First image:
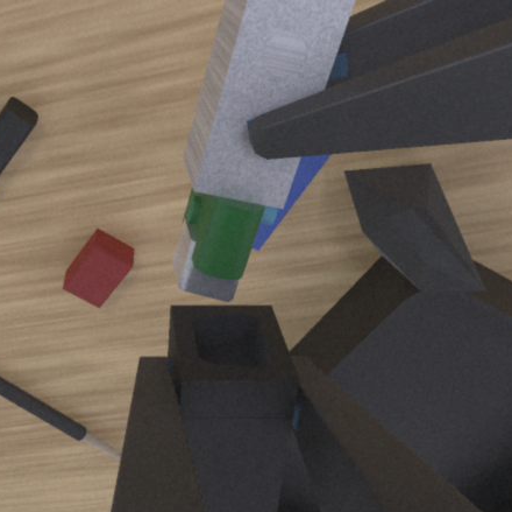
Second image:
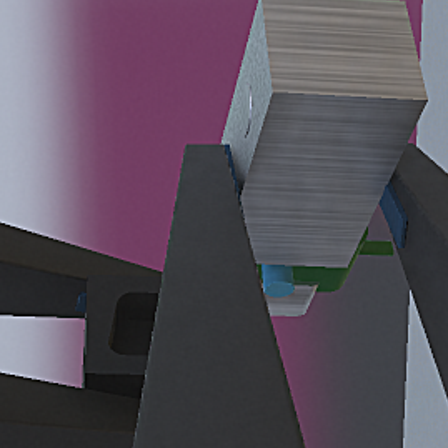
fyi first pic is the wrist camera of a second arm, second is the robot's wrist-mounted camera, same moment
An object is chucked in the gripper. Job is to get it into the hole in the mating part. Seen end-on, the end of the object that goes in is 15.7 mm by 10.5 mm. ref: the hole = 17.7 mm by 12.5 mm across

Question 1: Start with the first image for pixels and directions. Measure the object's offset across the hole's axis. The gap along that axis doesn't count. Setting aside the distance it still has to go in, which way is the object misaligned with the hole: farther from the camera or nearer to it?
Farther
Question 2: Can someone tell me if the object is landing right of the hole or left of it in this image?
It's landing left of it.
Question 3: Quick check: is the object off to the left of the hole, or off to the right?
It's off to the left.
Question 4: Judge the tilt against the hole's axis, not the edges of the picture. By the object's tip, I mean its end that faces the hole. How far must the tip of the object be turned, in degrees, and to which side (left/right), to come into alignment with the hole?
11 degrees, right
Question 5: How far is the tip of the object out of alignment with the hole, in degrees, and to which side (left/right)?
11 degrees, left
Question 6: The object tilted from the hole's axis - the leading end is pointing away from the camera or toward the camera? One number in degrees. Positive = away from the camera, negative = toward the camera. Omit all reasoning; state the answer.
-4
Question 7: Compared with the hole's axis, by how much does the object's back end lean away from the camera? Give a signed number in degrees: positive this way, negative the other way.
4
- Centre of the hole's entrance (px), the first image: x=230, y=339
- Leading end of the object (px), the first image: x=200, y=279
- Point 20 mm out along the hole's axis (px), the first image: x=241, y=237
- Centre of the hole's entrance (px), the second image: x=165, y=323
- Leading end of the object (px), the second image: x=253, y=286
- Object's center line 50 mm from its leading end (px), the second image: x=328, y=81
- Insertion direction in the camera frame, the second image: [-0.06, 0.77, 0.63]
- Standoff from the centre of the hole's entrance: 5 mm
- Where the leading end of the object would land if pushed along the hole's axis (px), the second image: x=249, y=305
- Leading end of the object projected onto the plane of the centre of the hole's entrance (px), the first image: x=199, y=301
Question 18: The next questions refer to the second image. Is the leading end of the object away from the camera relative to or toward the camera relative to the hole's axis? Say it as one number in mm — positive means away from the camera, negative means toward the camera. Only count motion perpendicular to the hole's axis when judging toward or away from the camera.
7
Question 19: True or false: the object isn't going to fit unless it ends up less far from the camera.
True
